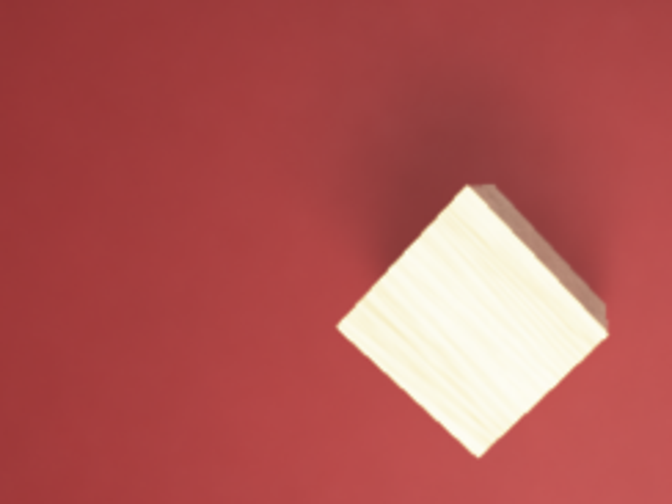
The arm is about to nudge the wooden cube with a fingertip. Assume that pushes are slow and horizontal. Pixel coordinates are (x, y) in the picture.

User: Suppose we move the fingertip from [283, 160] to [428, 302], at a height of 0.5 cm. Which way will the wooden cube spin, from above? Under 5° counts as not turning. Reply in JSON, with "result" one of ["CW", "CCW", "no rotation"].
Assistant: {"result": "CCW"}
